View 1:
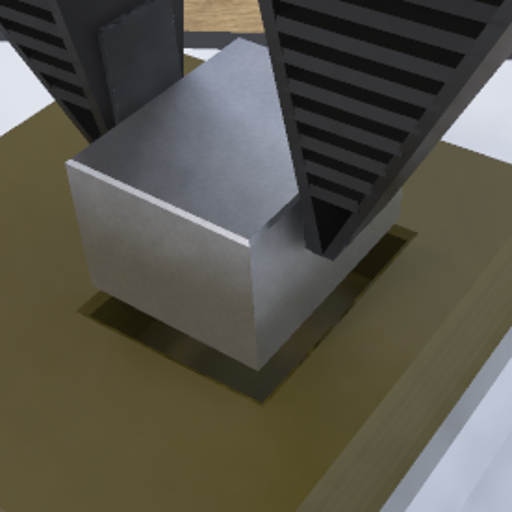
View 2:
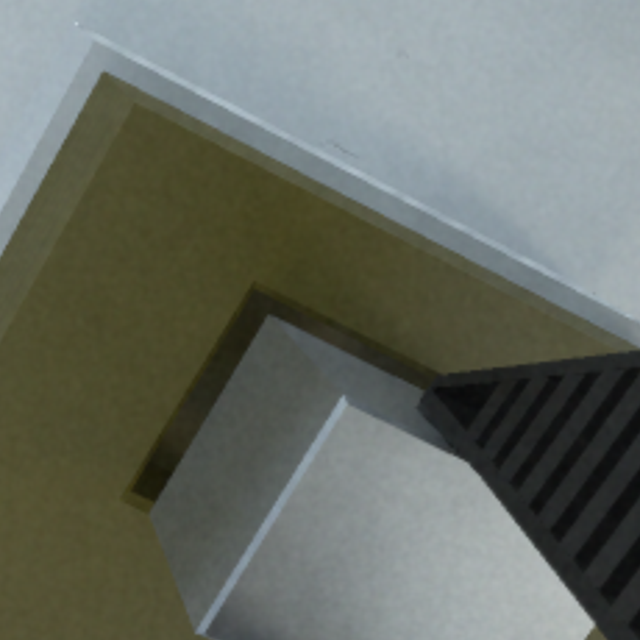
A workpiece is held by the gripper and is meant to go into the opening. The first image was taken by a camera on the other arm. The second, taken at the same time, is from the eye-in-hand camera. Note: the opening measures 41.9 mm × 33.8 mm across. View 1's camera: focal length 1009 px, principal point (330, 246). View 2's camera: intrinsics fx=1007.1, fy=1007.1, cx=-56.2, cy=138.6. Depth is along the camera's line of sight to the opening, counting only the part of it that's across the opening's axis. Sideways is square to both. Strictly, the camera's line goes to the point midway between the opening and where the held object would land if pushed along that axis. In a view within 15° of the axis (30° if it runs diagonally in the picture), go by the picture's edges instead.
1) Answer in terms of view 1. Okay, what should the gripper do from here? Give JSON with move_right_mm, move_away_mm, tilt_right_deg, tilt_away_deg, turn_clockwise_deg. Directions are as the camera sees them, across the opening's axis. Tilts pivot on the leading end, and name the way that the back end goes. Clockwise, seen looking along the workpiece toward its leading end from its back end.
{"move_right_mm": -0.1, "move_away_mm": -0.1, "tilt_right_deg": -1, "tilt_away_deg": 1, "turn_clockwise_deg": 0}

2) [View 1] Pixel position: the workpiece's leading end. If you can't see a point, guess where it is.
(251, 253)

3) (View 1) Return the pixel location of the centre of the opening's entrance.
(253, 270)

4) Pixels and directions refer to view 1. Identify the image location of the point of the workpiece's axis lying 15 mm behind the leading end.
(246, 179)

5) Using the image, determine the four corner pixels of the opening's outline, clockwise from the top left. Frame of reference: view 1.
(87, 309), (247, 172), (407, 234), (261, 397)

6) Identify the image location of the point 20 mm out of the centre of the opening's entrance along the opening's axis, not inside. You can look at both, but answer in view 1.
(242, 172)

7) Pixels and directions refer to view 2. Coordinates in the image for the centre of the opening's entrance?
(324, 460)

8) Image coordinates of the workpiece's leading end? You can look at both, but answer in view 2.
(334, 475)

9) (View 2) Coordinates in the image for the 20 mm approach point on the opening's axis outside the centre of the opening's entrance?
(386, 550)

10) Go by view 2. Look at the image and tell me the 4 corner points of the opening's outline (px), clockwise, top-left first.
(257, 292), (520, 424), (386, 616), (132, 496)

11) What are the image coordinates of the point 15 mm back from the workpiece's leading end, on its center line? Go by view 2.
(384, 540)

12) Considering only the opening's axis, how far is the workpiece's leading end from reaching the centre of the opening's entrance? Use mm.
3.8 mm

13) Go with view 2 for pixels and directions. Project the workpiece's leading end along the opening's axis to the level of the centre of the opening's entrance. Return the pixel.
(324, 460)

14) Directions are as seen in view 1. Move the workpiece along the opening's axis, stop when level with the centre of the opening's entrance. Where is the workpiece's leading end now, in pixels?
(253, 270)
